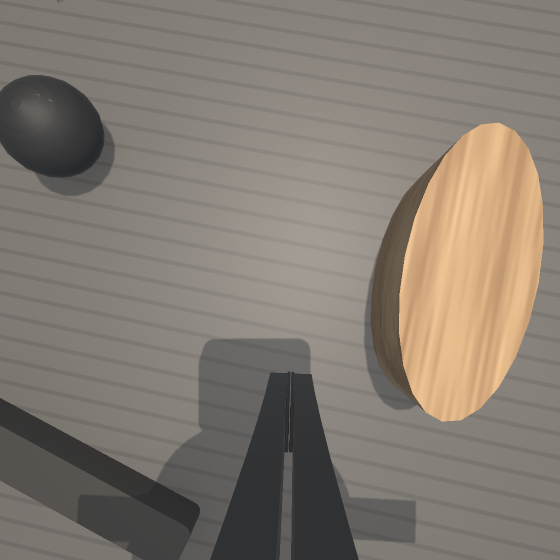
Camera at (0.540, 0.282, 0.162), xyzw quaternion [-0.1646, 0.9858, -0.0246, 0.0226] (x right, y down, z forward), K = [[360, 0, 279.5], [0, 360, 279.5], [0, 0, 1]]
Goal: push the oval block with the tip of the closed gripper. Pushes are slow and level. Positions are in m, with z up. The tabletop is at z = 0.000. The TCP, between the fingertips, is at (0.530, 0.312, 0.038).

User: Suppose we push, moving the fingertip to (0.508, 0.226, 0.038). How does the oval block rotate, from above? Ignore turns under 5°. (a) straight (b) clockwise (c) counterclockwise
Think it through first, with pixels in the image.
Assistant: The push goes from (290, 392) to (434, 174).
In the image, it goes mostly up.
The center of mass is at (443, 273). Projected to the push's height, it's at (463, 270).
The push's line passes left of the center of mass.
Pushing up, left of the center of mass, turns it clockwise.
Answer: b

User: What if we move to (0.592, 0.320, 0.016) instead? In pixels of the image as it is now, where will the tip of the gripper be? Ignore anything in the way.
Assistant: (141, 346)

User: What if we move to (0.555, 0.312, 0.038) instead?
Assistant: (221, 366)

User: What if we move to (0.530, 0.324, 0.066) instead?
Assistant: (275, 463)

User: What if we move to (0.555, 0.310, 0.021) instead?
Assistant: (232, 352)

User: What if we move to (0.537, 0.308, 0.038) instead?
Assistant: (276, 375)

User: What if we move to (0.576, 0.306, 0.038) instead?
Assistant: (172, 331)

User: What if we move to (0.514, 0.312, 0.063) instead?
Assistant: (347, 438)
